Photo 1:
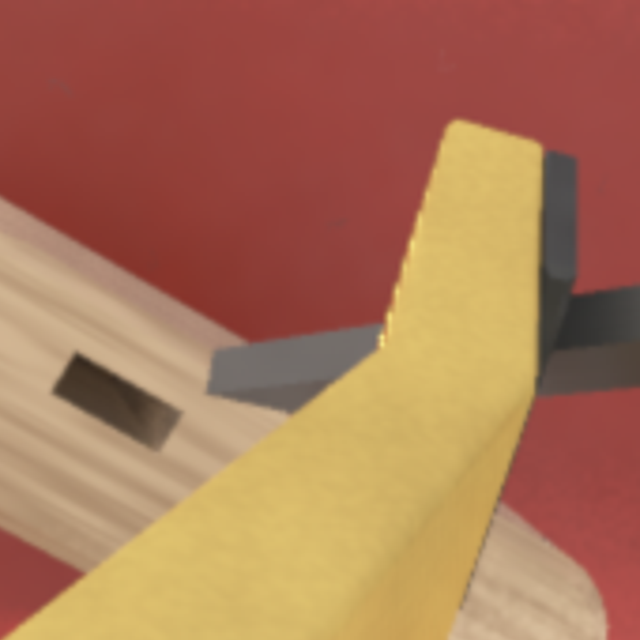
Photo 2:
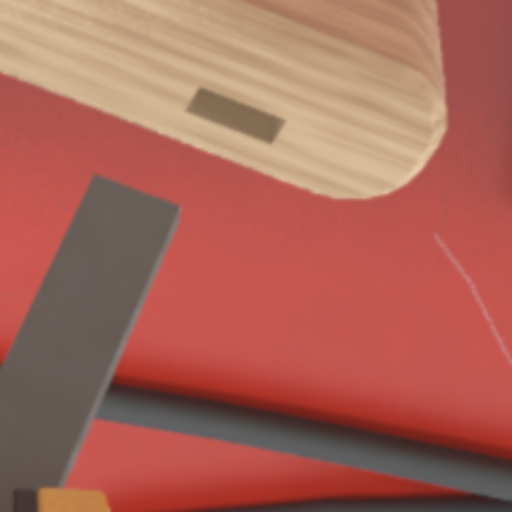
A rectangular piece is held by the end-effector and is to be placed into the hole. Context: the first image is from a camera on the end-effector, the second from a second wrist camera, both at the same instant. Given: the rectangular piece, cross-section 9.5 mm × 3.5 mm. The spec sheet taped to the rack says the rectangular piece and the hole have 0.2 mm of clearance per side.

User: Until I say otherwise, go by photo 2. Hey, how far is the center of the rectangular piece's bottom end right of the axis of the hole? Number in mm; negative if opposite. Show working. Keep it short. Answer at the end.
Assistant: Leading end at [136, 198], hole at [235, 115]
Gap along the axis ≈ 9.3 mm
Pushed straight in, it lands at [144, 138]
Its miss has a component of 88.9 px left
Scale that way ≈ 9.52 px/mm
Offset = 88.9 / 9.52 = 9.3 mm
Answer: -9.3
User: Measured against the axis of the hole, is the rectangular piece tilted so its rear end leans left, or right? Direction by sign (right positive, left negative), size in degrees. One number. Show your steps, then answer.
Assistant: Leading end at [136, 198]
30 mm back along its center line: [19, 454]
If it were straight, that would be at [106, 431]
The difference has a component of 88.5 px left
At about 11.07 px/mm, that's 88.5 / 11.07 = 8.0 mm
Its rear end leans asin(8.0 / 30) = 15° that way, so its leading end points right
Answer: -15
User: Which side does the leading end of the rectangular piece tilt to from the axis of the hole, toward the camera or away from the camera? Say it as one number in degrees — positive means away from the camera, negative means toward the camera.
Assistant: -16
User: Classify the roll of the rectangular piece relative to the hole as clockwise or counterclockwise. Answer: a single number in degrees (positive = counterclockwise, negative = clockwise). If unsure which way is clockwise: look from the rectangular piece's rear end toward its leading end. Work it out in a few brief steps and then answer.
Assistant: Across its leading end, its midline runs from [93, 182] to [179, 214]
Matched to the hole, that would run from [95, 175] to [177, 220]
So it's rolled about 17° counterclockwise
Answer: +17
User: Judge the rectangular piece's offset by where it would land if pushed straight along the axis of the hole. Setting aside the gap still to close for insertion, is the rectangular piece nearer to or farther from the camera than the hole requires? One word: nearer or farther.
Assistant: farther
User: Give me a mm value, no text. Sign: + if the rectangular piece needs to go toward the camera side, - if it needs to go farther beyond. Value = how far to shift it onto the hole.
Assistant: 4.7
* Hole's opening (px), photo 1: [117, 402]
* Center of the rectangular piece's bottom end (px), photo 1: [264, 385]
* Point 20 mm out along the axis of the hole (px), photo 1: [145, 448]
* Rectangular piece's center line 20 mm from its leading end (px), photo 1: [396, 368]
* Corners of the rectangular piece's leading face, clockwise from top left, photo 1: [213, 349], [322, 375], [315, 419], [205, 394]
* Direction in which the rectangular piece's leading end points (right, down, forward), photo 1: [-0.59, 0.10, 0.80]
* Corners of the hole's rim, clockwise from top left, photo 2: [199, 86], [287, 120], [271, 144], [184, 111]
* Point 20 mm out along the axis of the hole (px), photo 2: [227, 251]
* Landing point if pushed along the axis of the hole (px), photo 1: [246, 366]
